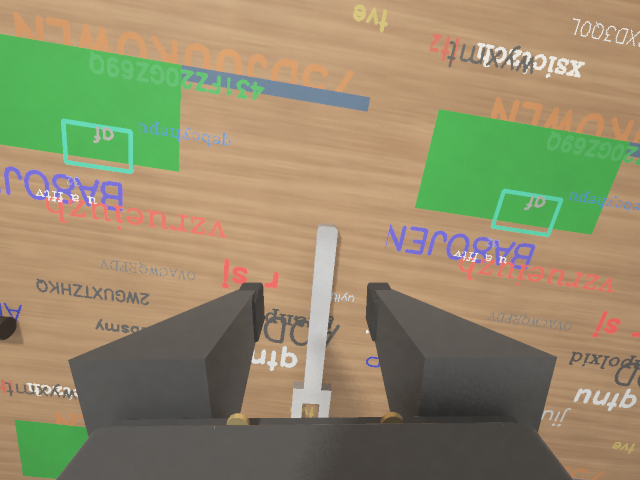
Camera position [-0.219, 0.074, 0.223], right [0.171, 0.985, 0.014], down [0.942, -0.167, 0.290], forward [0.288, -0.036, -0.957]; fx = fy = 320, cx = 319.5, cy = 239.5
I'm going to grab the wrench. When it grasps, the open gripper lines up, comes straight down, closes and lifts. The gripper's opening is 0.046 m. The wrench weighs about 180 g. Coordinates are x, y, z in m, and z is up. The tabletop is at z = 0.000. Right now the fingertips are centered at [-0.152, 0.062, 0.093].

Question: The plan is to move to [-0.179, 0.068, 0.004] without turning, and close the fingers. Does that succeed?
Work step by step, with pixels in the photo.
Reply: Open fingertips: [284, 204] and [350, 204]
Their height above the table: 0.004 m
Way in: clear.
Between the pads: nothing. They close 0.007 m to the side of it.
Answer: No
